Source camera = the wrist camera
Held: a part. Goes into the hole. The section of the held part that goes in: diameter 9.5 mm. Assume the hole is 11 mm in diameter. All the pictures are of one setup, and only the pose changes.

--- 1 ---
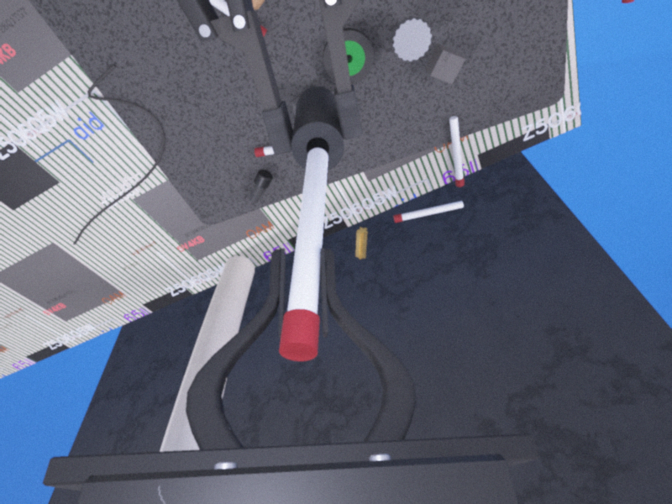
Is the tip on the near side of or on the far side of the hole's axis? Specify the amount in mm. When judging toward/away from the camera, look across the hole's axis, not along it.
far side, 2.3 mm
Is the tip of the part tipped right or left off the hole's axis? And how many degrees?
right, 3.3°
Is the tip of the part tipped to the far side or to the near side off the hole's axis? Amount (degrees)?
near side, 9.5°
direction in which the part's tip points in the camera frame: [0.03, -0.75, 0.66]
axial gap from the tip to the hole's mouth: 3.2 mm

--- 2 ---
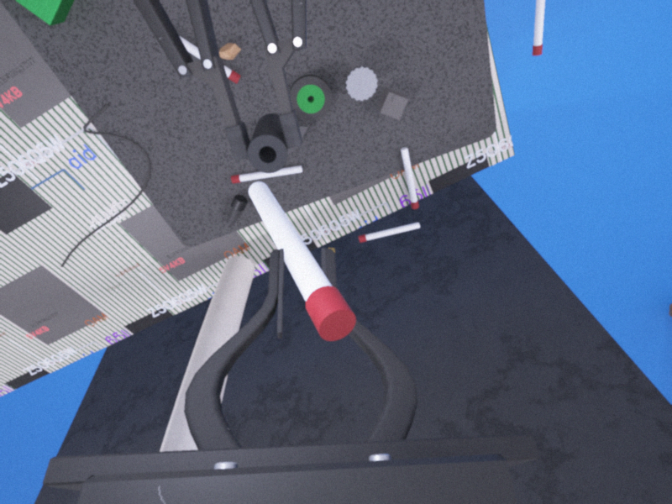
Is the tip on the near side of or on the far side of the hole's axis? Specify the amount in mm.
near side, 4.1 mm
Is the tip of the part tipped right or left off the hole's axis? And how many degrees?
left, 17.2°
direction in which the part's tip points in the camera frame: [-0.38, -0.51, 0.77]
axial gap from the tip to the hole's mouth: 65.1 mm

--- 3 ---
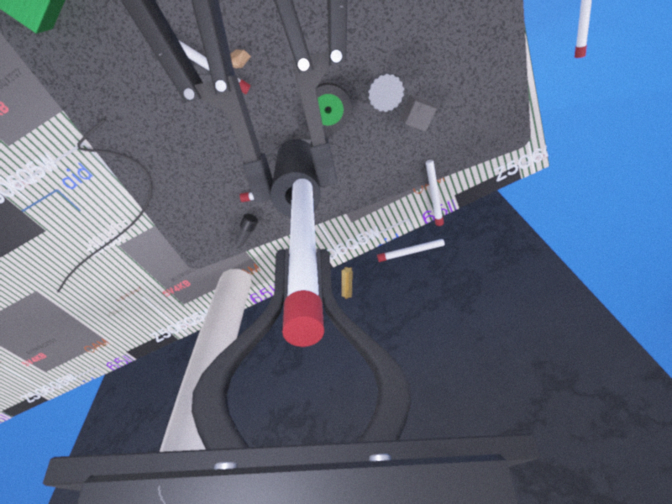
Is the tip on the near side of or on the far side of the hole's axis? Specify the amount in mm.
near side, 5.3 mm
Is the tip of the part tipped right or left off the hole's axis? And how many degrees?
0.0°
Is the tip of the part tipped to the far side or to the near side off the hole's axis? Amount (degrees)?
0.0°
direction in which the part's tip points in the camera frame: [-0.08, -0.55, 0.83]
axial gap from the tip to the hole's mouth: 0.8 mm

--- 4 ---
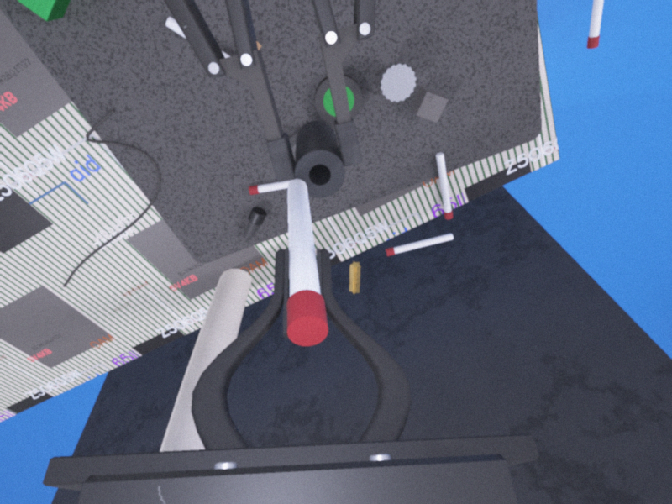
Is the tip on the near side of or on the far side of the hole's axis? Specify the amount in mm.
far side, 5.3 mm
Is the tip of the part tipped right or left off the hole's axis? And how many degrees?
left, 2.1°
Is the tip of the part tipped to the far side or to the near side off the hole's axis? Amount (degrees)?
near side, 0.1°
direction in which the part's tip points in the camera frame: [-0.11, -0.54, 0.83]
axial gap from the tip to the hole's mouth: 1.9 mm

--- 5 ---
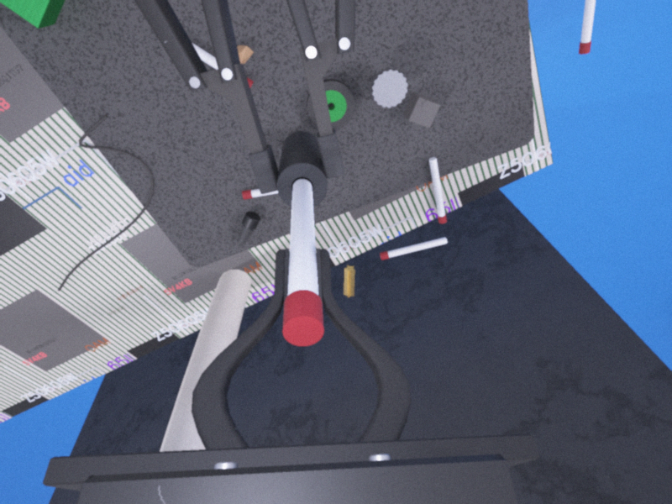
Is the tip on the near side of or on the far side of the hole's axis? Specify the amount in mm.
0.0 mm
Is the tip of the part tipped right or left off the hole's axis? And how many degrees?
0.0°
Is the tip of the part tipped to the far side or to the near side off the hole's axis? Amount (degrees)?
0.0°
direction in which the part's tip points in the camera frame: [-0.08, -0.54, 0.84]
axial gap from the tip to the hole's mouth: 0.2 mm

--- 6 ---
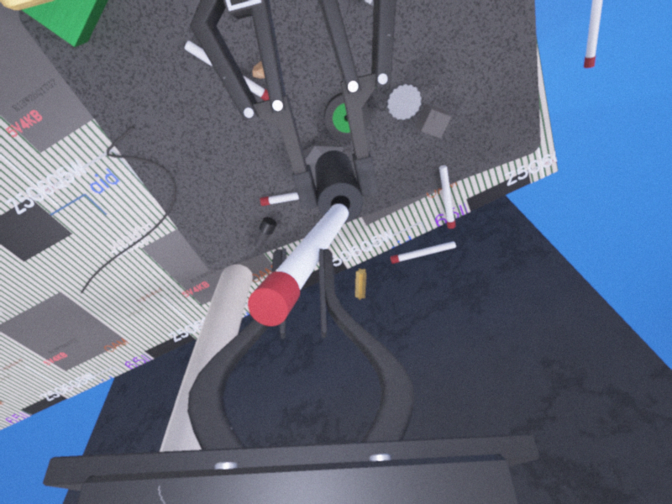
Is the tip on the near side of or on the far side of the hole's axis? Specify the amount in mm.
near side, 4.1 mm
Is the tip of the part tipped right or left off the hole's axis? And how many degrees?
right, 13.4°
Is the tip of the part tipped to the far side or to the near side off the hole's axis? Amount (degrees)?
far side, 14.6°
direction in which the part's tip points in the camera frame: [0.20, -0.35, 0.91]
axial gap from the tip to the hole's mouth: 17.6 mm

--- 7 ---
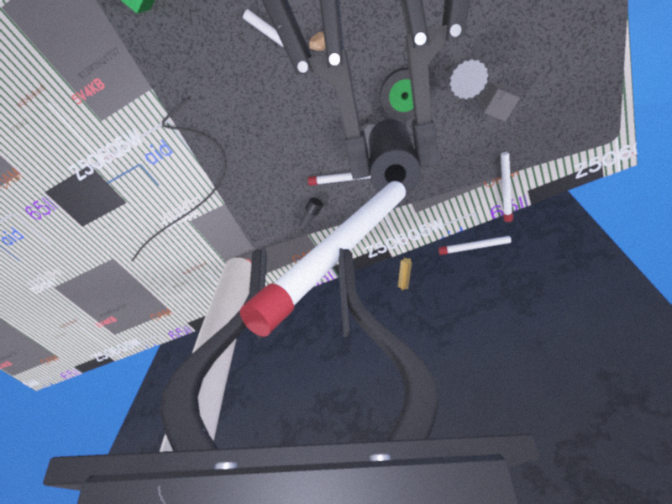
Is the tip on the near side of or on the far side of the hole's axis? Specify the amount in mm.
far side, 2.3 mm
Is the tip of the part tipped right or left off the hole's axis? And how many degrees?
right, 27.7°
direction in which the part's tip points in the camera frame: [0.52, -0.50, 0.69]
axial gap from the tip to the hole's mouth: 13.4 mm

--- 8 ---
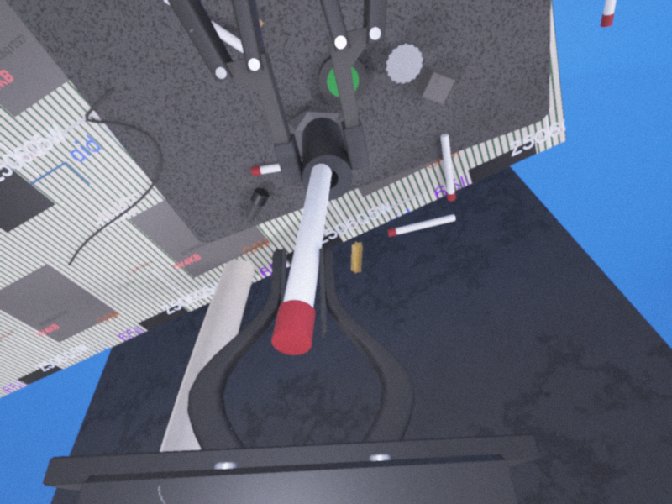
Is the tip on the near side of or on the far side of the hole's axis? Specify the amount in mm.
near side, 5.1 mm
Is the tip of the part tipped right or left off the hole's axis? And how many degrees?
right, 7.6°
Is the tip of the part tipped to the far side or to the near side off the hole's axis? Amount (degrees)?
near side, 2.4°
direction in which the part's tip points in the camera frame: [0.06, -0.65, 0.76]
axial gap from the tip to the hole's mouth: 1.6 mm
